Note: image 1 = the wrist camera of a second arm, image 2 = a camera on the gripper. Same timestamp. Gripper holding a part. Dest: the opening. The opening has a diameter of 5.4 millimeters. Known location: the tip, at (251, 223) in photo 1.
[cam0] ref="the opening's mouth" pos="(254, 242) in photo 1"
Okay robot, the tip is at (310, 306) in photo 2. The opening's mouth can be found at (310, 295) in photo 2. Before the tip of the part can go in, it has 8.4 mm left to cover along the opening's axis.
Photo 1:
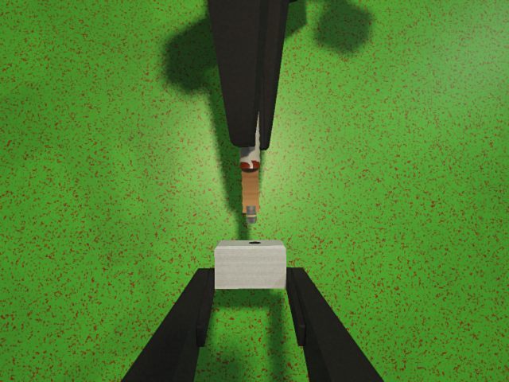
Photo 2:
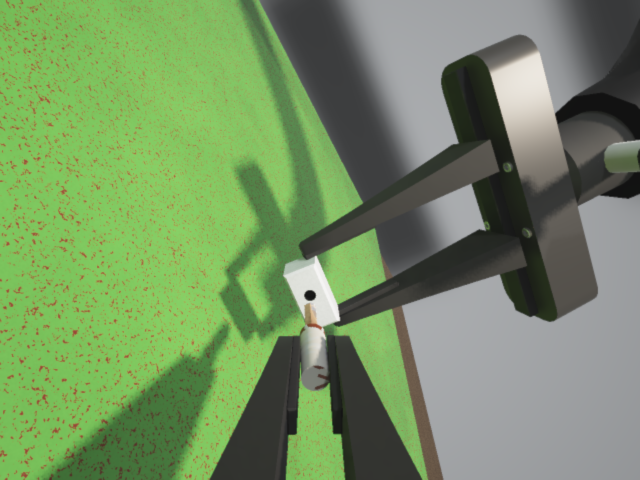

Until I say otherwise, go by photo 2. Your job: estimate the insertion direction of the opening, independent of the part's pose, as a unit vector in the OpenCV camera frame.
[0.00, -0.24, 0.97]
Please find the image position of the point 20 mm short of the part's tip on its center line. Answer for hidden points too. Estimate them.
(311, 329)
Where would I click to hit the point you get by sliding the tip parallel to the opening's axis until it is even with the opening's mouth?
(310, 298)
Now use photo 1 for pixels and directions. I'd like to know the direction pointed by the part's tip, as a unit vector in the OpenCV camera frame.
[0.03, 1.00, 0.04]
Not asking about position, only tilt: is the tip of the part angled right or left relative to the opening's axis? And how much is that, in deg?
1° right
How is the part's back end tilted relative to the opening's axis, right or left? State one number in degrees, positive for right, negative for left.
-1
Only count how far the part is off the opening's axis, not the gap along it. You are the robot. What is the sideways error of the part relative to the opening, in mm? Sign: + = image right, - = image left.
-1 mm
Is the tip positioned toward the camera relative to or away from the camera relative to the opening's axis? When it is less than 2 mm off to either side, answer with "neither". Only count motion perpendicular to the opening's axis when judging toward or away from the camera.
neither
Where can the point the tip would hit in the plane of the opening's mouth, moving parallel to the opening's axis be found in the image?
(251, 242)
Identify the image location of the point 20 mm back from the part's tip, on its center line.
(250, 177)
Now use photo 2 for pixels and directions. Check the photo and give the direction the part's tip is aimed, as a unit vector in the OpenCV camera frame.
[-0.04, -0.24, 0.97]
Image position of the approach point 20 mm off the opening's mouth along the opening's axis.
(309, 315)
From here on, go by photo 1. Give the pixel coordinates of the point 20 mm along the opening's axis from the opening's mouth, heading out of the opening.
(254, 196)
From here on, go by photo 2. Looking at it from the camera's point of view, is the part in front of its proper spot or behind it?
behind
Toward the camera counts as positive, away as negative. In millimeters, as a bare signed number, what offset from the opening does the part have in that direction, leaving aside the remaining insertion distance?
-2
